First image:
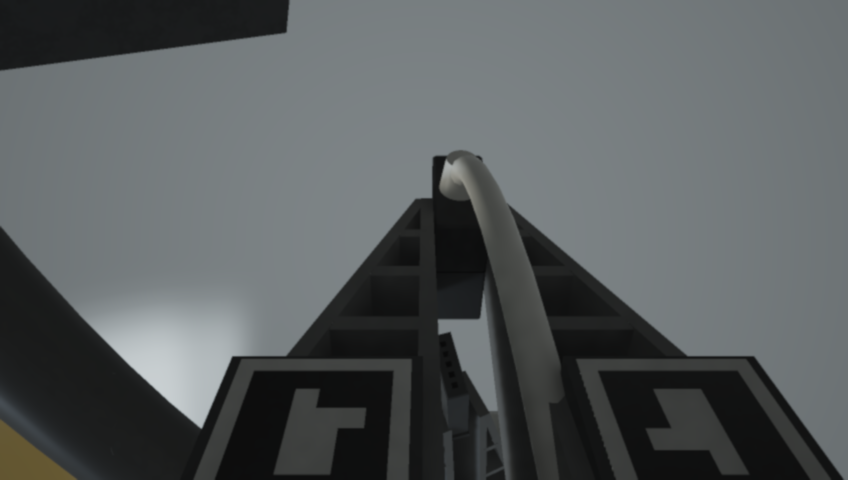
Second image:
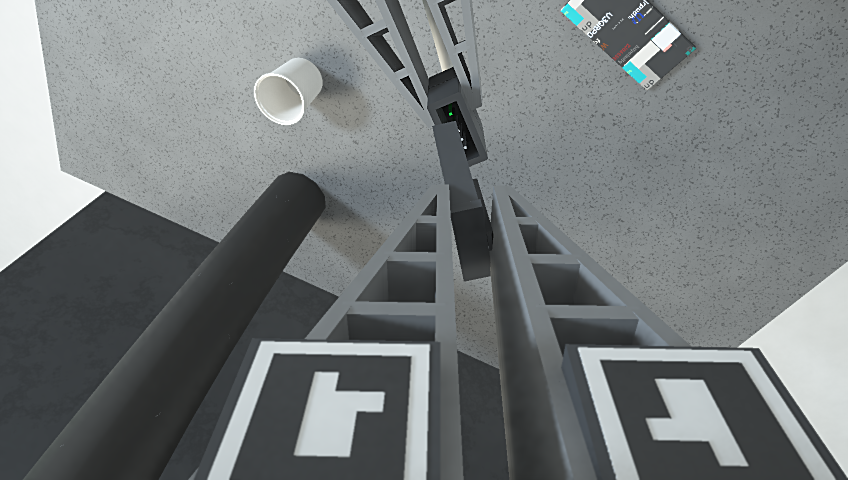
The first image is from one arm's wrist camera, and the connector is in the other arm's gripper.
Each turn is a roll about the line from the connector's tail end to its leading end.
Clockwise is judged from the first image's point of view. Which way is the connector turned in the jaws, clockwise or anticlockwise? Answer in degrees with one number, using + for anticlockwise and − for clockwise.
-11

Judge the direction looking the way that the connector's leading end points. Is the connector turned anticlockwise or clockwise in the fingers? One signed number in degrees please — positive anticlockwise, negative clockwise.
11
